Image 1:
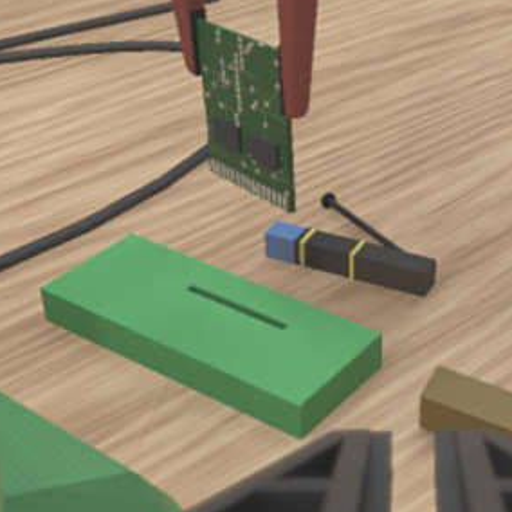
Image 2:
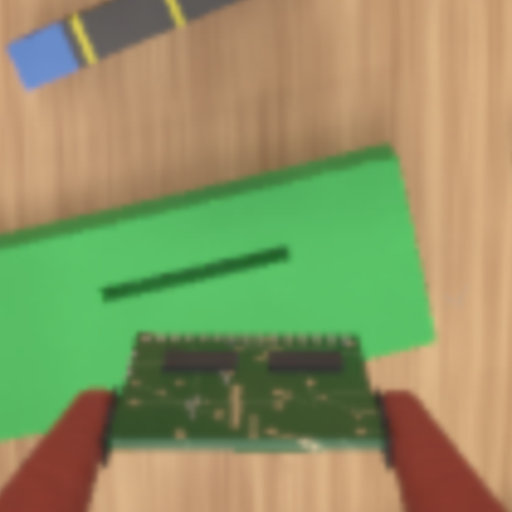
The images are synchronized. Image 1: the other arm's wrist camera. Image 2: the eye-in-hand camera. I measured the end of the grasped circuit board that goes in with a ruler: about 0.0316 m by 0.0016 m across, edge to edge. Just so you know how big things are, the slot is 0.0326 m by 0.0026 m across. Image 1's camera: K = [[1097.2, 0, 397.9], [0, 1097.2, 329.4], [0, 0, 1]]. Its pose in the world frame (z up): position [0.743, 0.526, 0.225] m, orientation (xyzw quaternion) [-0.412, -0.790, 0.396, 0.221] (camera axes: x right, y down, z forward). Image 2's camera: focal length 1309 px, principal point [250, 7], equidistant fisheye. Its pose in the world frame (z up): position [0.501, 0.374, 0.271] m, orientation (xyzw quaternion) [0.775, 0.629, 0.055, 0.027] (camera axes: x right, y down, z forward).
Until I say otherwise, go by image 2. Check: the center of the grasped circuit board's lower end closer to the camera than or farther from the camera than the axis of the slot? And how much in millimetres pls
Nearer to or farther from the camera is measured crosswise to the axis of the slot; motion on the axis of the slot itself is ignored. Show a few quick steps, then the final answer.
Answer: Image 2: leading end at [247, 338], slot at [194, 274]
Image 1: leading end at [251, 191], slot at [236, 306]
Let g be the gap along the axis, d the offset away from image 2's camera, and s the offset to the right in image 2
s ≈ 7.3 mm
In image 2 it looks 9.4 mm out along the axis: 0.31 g + 0.95 d - 0.05 s = 9.4
In image 1 it looks 27.1 mm out along the axis: 0.82 g - 0.36 d - 0.44 s = 27.1
Solving: g = 36.3 mm, d = -1.6 mm
=> 1.6 mm closer
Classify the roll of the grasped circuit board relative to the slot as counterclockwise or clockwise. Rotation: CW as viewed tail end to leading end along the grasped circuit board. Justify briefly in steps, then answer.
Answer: Across its leading end, its midline runs from [136, 337] to [358, 338]
Matched to the slot, that would run from [140, 361] to [355, 314]
So it's rolled about 14° clockwise
=> Clockwise
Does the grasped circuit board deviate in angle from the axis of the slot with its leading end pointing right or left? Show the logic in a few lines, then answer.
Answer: Leading end at [247, 338]
30 mm back along its center line: [246, 419]
If it were straight, that would be at [259, 425]
The difference has a component of 12.1 px left
At about 8.29 px/mm, that's 12.1 / 8.29 = 1.5 mm
Its tail end leans asin(1.5 / 30) = 3° that way, so its leading end points right
=> Right
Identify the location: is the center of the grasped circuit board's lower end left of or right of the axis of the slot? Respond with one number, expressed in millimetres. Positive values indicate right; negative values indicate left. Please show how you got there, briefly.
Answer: Leading end at [247, 338], slot at [194, 274]
Gap along the axis ≈ 36.2 mm
Pushed straight in, it lands at [236, 262]
Its miss has a component of 43.1 px right
Scale that way ≈ 5.91 px/mm
Offset = 43.1 / 5.91 = 7.3 mm
=> 7.3
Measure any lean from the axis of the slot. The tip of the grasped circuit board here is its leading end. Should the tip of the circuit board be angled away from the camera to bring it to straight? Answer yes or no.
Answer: no
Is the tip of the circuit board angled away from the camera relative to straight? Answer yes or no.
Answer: yes
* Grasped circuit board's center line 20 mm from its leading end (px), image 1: [246, 112]
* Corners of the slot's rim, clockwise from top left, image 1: [186, 288], [192, 284], [289, 324], [282, 329]
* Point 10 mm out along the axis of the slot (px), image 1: [233, 274]
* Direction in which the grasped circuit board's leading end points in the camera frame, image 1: [-0.01, 0.84, 0.54]
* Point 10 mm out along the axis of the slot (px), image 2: [195, 293]
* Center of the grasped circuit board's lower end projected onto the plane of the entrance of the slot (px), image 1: [259, 314]
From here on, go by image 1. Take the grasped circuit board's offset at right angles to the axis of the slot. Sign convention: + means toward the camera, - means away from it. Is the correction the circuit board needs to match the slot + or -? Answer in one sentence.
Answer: The correction is -.
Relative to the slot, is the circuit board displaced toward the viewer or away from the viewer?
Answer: Toward the viewer
